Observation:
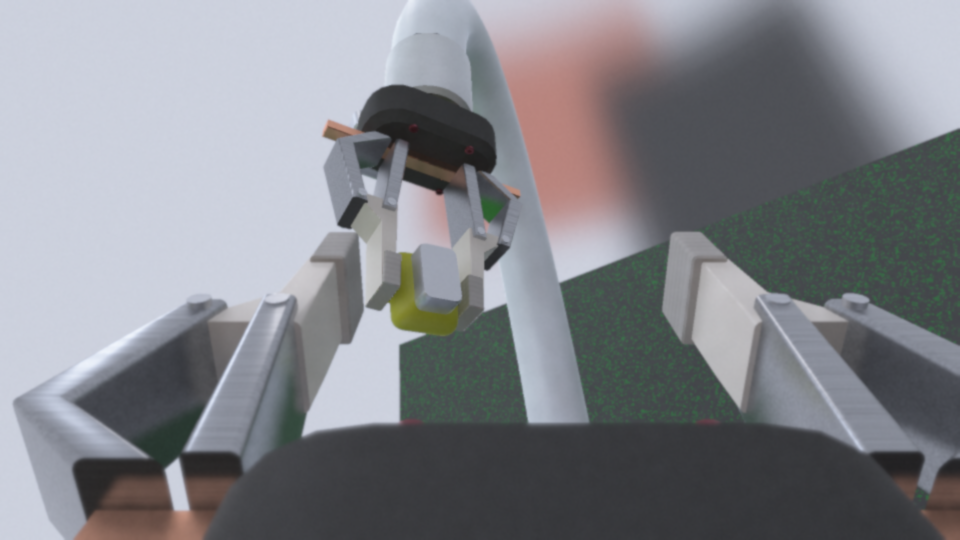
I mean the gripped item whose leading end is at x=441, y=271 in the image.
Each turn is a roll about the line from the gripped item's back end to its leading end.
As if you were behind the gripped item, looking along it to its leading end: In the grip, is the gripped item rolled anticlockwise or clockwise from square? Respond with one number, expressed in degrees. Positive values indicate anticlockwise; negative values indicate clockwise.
-6
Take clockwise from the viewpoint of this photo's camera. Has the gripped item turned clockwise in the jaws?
no
